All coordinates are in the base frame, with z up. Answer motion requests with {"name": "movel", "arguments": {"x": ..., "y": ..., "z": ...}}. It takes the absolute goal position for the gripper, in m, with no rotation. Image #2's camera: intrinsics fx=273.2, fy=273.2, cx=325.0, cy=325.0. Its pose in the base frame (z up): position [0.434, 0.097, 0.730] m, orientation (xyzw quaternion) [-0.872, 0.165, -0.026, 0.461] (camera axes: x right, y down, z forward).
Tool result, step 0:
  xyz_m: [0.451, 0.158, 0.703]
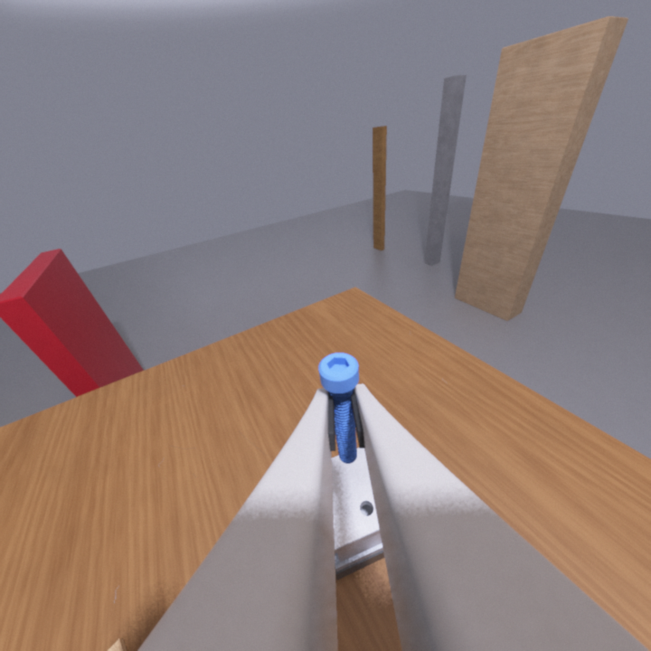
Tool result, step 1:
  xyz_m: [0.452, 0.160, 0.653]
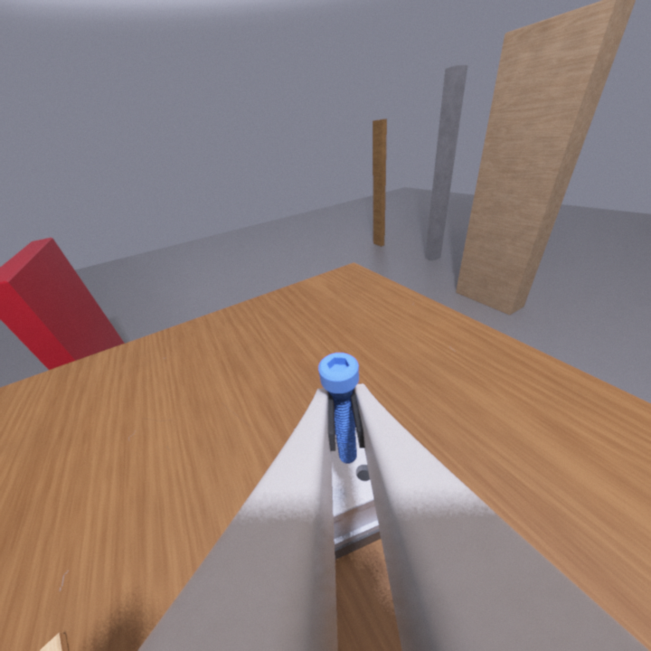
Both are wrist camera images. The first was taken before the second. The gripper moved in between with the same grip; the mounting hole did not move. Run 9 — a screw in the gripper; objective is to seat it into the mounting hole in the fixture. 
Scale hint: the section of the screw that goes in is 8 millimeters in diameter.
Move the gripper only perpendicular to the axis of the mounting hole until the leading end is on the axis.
{"name": "movel", "arguments": {"x": 0.460, "y": 0.164, "z": 0.653}}
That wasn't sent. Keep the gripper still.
{"name": "movel", "arguments": {"x": 0.452, "y": 0.160, "z": 0.653}}
